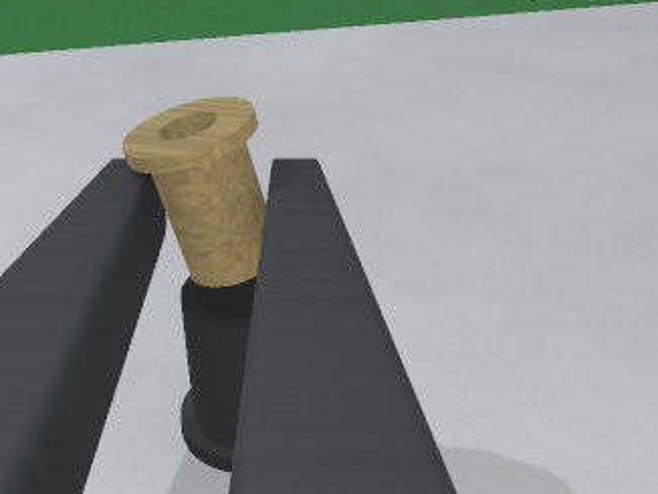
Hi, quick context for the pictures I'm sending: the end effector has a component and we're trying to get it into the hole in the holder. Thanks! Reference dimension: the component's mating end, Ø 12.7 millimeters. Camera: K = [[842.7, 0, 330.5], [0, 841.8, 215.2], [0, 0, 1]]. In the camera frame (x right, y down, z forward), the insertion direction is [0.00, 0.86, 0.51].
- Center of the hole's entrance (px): (242, 289)
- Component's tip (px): (234, 259)
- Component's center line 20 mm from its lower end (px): (188, 128)
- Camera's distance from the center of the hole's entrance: 11.8 cm
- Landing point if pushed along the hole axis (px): (236, 286)
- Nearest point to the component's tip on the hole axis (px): (240, 262)
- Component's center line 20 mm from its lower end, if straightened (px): (225, 125)
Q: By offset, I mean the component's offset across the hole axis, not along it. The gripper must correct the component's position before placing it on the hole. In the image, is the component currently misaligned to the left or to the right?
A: To the left
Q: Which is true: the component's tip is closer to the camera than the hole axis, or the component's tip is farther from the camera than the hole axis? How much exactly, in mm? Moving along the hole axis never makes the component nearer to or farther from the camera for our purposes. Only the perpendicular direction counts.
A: Farther, 1 mm
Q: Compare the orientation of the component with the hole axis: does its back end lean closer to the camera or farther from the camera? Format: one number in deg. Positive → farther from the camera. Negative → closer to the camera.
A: +3
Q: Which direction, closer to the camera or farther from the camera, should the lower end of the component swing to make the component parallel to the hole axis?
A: Farther
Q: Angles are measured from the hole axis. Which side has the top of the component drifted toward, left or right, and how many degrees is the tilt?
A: Left, 13°
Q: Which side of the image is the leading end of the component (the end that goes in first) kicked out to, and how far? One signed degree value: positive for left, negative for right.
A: -13°
